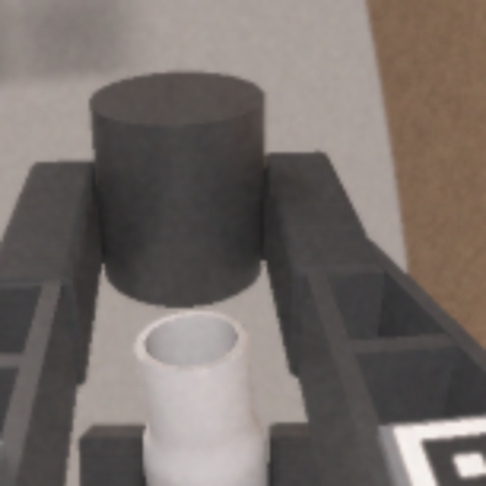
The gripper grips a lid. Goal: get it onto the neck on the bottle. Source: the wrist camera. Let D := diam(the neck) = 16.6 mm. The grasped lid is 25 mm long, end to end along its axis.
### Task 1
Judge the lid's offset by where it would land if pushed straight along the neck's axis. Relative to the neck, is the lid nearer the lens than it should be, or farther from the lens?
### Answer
Farther

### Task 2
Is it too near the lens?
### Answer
No

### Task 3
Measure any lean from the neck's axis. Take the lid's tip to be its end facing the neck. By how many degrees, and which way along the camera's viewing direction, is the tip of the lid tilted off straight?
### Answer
3° away from the camera

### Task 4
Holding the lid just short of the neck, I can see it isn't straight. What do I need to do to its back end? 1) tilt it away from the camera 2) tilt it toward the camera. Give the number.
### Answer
1

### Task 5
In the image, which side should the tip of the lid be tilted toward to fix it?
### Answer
Right
